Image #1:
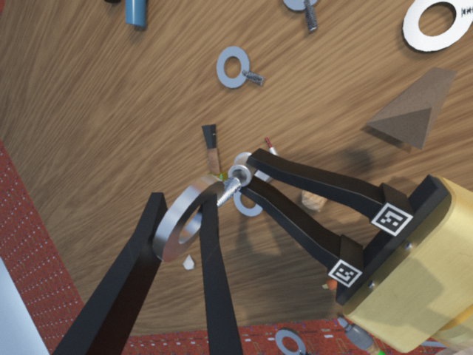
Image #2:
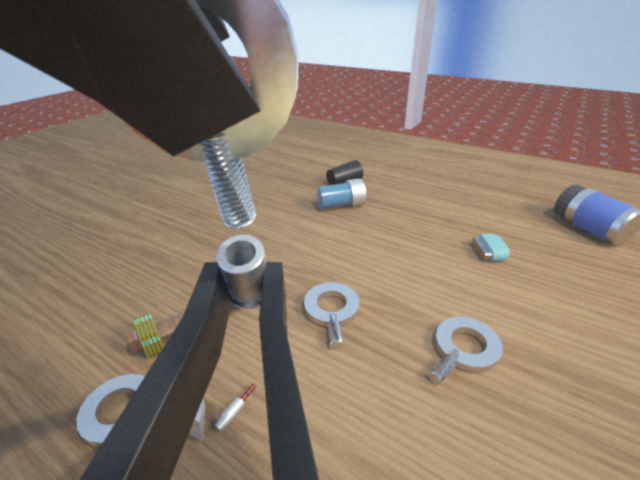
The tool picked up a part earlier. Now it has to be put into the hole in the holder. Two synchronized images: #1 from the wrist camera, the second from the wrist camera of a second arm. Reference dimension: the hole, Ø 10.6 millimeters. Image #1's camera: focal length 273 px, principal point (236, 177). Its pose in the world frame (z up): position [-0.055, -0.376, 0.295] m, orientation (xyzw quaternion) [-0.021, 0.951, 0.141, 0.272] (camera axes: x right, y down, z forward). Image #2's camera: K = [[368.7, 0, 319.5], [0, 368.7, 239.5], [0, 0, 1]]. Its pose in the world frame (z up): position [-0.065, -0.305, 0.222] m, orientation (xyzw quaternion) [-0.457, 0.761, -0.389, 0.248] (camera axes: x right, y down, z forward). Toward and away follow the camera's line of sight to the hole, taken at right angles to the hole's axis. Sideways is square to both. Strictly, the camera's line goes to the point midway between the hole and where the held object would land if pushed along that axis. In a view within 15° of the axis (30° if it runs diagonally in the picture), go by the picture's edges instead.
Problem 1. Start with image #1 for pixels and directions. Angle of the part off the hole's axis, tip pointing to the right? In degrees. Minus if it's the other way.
12
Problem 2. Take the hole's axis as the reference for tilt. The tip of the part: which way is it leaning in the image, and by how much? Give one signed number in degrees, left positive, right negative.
-12°
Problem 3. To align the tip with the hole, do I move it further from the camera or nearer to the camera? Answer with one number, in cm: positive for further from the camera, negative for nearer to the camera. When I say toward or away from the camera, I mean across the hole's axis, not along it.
0.3
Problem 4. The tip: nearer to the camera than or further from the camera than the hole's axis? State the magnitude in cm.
Nearer, 0.3 cm
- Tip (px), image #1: (234, 183)
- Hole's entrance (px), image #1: (239, 176)
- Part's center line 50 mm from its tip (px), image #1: (181, 225)
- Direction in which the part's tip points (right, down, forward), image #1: [0.47, -0.36, 0.81]
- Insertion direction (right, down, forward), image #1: [0.25, -0.40, 0.88]
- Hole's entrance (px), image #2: (240, 252)
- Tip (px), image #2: (240, 218)
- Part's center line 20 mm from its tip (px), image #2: (223, 158)
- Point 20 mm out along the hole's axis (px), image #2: (228, 213)
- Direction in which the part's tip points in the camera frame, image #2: [0.08, 0.76, 0.65]
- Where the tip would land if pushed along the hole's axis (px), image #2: (249, 252)
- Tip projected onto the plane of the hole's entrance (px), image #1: (241, 172)
